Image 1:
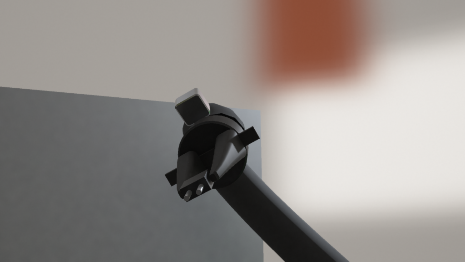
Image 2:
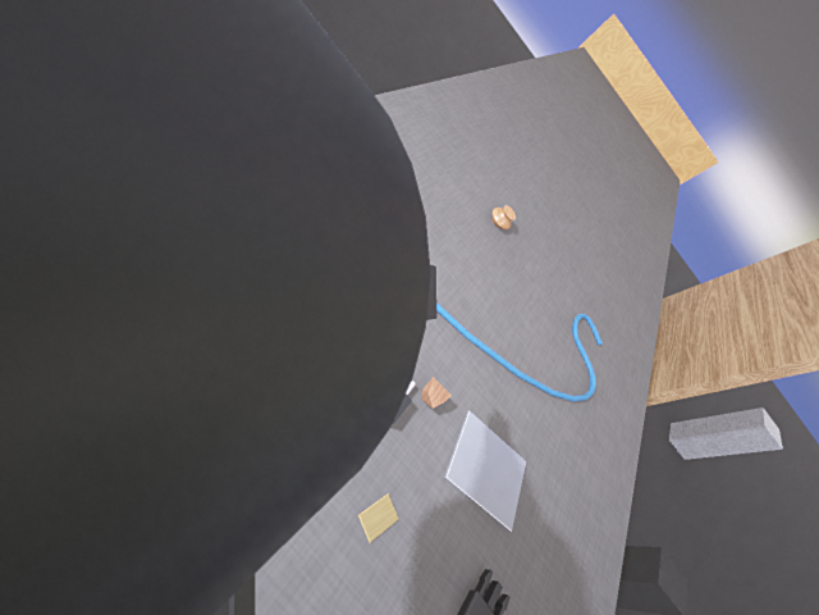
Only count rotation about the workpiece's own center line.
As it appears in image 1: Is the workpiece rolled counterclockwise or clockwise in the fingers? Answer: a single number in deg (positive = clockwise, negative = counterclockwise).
1
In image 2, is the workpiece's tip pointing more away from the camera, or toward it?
Away
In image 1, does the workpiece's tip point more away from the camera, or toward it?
Toward
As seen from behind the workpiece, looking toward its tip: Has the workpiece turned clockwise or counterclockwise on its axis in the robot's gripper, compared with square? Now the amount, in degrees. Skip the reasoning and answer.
Counterclockwise, 1 degree
